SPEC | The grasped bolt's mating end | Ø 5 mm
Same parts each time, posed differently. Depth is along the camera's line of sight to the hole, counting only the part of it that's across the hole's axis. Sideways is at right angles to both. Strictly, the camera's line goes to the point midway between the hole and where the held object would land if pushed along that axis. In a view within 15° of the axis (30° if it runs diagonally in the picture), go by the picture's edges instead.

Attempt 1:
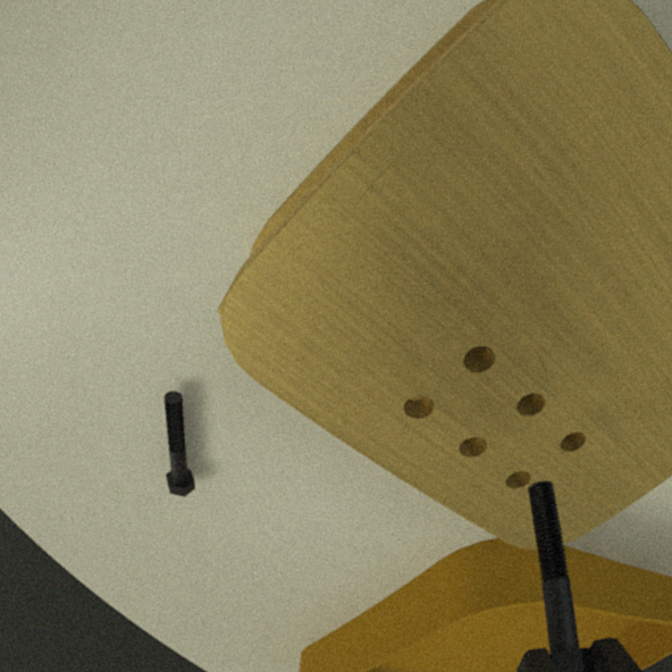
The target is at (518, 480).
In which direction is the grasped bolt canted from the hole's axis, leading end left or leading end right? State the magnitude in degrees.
right, 6.1°
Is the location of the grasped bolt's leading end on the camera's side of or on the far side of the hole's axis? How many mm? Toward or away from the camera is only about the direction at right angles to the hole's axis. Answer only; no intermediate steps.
camera's side, 9.7 mm
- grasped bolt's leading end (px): (540, 485)
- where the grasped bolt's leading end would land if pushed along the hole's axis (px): (527, 445)
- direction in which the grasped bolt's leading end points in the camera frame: [0.02, -0.67, 0.75]

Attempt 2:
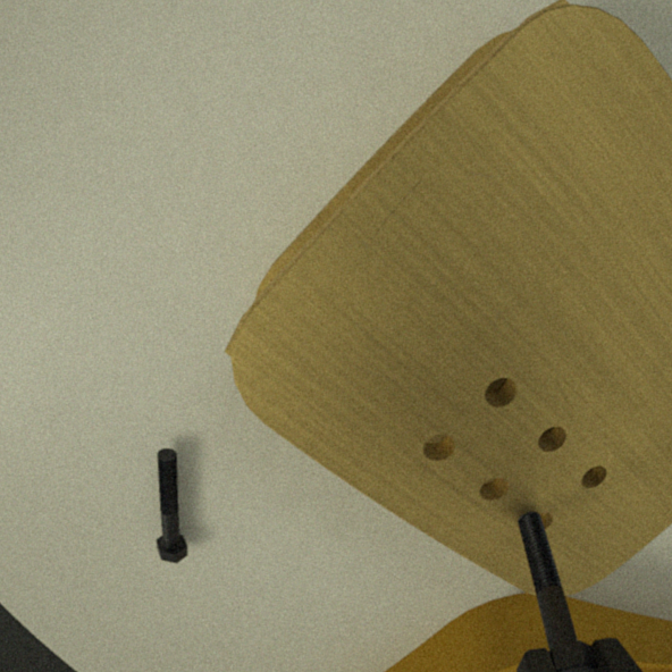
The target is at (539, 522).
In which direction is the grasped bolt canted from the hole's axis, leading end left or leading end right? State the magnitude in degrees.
right, 5.9°
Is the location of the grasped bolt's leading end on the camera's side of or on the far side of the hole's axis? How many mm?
camera's side, 2.9 mm
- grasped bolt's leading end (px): (529, 519)
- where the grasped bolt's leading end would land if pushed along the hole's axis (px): (528, 517)
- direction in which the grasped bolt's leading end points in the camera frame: [0.04, -0.36, 0.93]

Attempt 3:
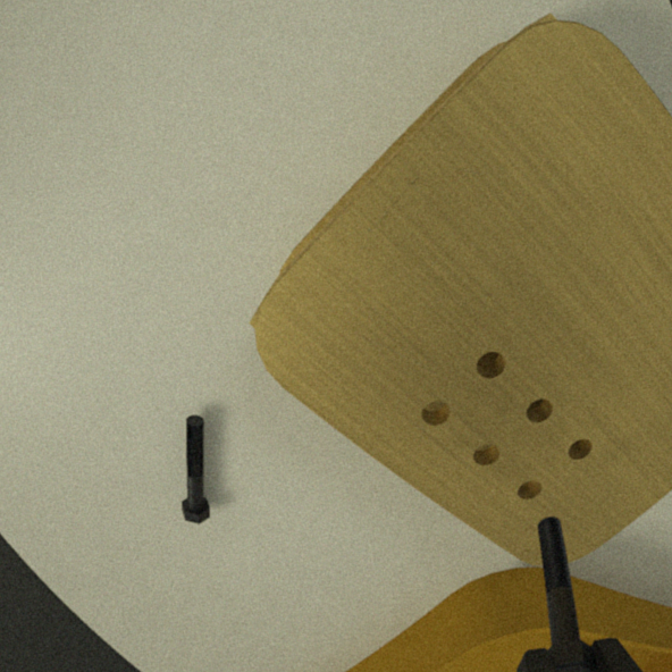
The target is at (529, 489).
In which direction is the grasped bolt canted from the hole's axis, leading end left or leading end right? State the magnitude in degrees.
right, 8.0°
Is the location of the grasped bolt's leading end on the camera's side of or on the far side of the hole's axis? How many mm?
camera's side, 0.3 mm
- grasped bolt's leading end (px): (549, 524)
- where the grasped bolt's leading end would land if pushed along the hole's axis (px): (534, 487)
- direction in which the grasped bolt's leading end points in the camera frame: [0.17, -0.30, 0.94]
